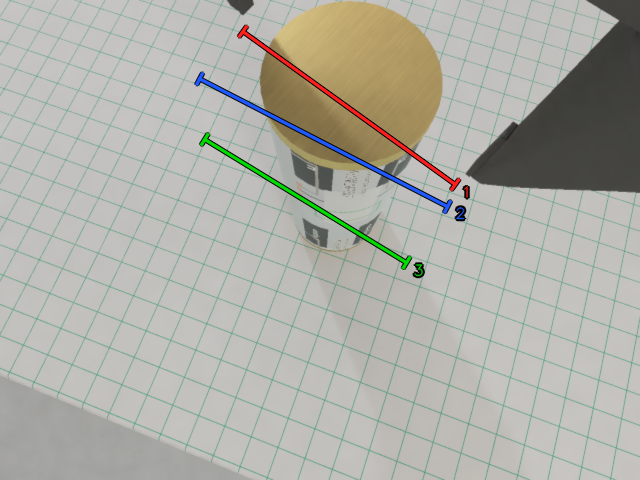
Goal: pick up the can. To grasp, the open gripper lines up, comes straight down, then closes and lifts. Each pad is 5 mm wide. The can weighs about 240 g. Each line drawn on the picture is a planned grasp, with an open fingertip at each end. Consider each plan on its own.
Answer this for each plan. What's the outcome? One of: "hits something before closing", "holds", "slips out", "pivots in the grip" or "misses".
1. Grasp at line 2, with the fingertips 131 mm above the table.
slips out
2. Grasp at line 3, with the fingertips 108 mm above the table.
slips out
